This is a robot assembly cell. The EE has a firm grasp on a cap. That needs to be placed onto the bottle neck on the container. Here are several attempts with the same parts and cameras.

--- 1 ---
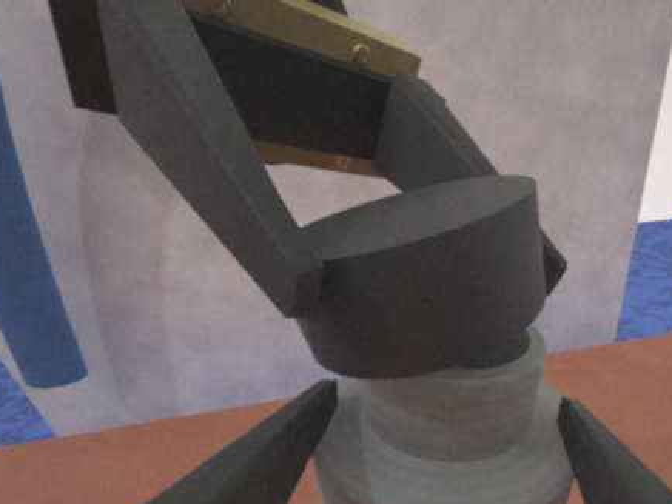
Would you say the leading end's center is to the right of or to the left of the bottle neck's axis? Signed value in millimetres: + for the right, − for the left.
-6.0
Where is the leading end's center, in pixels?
[426, 310]
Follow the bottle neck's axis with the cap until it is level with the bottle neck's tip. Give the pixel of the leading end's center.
[425, 340]
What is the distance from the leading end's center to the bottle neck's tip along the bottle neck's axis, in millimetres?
6.6

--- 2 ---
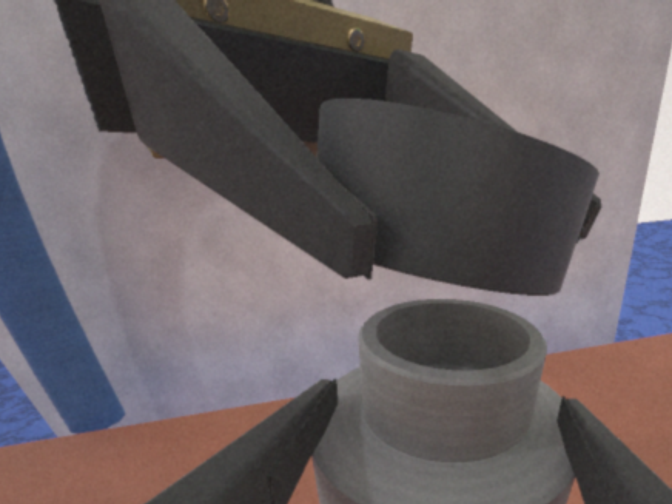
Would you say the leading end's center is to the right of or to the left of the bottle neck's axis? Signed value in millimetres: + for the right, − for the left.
-3.8
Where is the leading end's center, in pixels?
[439, 260]
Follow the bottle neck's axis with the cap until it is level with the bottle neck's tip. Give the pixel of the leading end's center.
[435, 336]
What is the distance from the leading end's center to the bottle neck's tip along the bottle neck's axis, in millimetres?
16.3

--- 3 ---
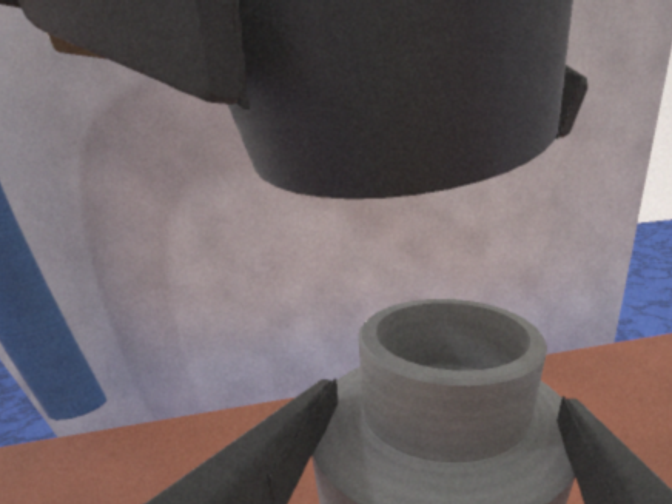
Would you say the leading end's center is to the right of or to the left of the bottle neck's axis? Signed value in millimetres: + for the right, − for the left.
-10.4
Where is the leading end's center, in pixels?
[405, 137]
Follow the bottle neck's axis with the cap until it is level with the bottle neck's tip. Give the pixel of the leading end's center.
[404, 340]
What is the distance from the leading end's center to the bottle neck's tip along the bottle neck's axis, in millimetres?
36.2
